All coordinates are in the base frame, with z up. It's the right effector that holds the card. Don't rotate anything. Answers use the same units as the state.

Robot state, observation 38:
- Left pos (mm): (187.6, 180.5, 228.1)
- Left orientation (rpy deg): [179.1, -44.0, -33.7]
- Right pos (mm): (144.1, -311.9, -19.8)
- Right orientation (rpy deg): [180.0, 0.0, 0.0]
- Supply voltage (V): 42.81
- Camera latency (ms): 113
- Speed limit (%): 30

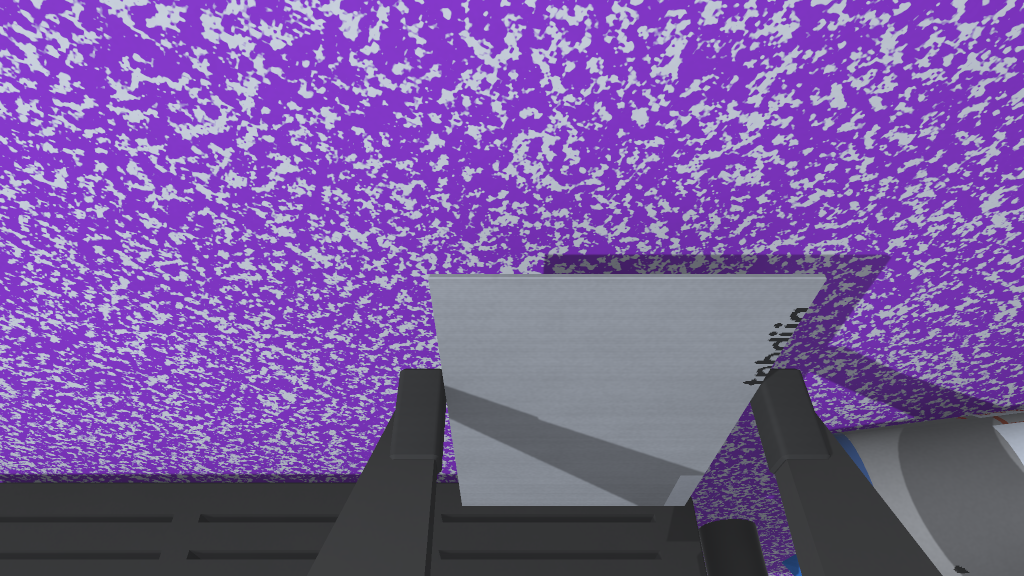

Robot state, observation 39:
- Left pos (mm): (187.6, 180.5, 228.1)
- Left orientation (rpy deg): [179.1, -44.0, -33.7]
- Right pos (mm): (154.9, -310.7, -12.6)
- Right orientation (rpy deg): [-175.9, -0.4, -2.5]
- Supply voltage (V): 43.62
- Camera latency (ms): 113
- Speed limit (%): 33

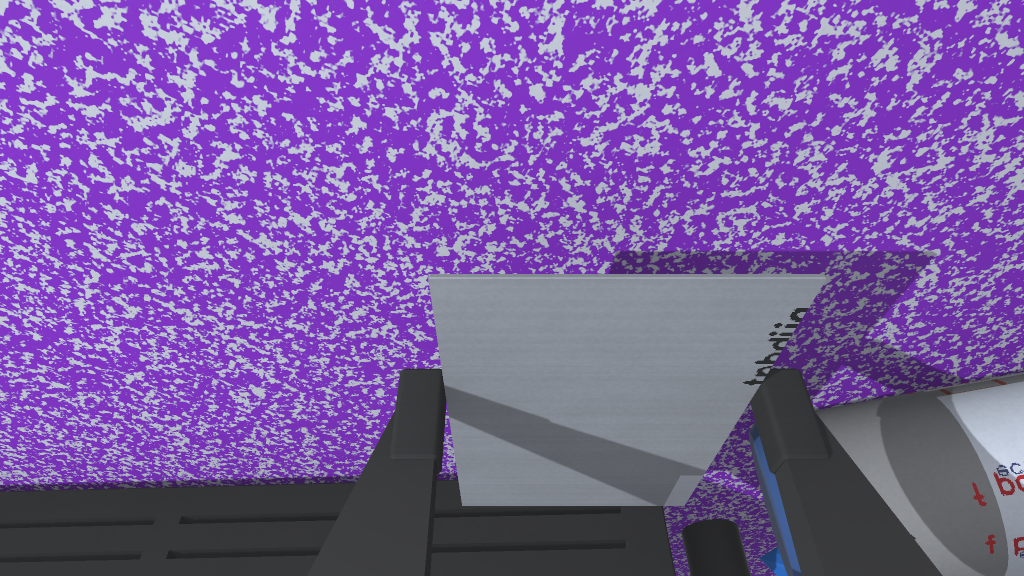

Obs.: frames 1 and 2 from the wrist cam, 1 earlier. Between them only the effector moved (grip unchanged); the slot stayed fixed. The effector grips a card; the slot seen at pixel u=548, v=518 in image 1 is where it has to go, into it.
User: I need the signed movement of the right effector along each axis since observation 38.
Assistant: (10.8, 1.2, 7.2)

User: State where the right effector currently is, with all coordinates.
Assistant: (154.9, -310.7, -12.6)
